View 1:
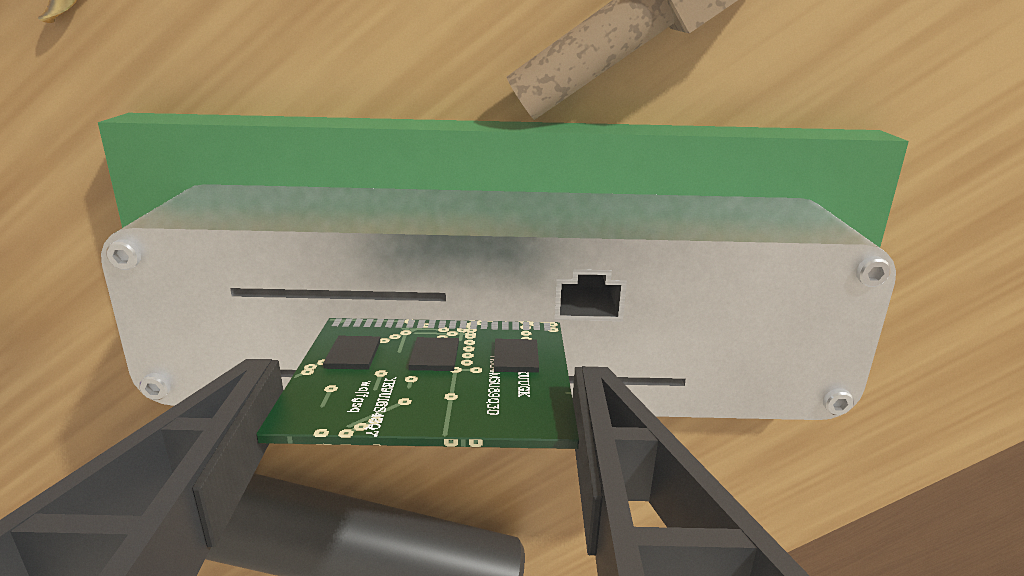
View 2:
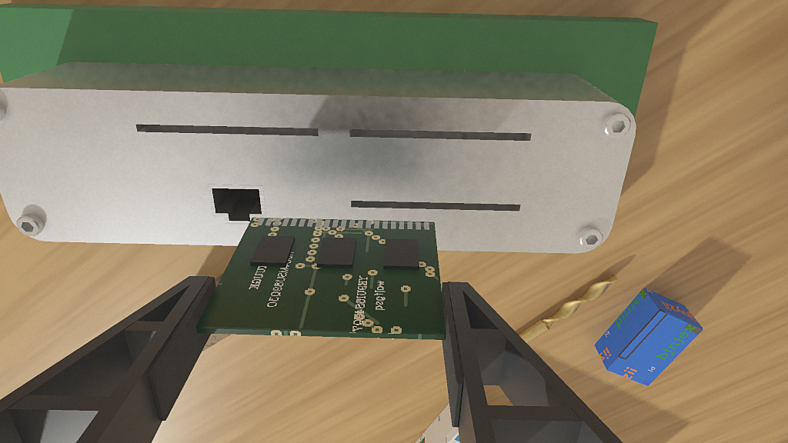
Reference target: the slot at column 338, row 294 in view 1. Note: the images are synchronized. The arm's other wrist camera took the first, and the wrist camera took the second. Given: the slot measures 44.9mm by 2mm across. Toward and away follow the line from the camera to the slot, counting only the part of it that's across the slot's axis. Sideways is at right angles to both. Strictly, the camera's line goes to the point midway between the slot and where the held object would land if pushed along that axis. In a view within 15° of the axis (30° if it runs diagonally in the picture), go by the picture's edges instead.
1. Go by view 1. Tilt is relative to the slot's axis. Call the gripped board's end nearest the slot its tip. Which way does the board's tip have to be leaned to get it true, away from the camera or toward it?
Toward
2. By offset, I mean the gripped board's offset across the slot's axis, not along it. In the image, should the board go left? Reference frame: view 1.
Yes
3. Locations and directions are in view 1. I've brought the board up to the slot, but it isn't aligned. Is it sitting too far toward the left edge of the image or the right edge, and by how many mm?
The right edge, 21.8 mm
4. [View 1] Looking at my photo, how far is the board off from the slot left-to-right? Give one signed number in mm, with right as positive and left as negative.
+21.8 mm
